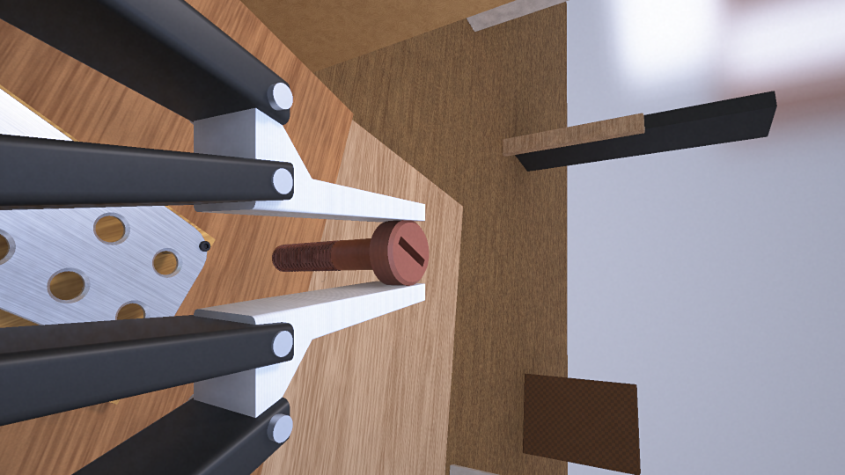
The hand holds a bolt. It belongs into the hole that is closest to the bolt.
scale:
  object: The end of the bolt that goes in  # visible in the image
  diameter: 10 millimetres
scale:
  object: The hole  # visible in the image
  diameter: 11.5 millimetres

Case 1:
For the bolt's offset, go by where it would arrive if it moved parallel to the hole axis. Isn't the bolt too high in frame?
No

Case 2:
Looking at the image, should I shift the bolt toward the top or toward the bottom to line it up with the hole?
Shift it toward the top of the image.

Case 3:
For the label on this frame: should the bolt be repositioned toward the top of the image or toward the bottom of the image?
Top

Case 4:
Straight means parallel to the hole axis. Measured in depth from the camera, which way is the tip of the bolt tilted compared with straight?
Away from the camera

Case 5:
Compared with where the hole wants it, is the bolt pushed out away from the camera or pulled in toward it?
Pulled in

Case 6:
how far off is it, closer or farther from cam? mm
closer, 5.0 mm

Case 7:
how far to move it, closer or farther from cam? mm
farther, 5.0 mm
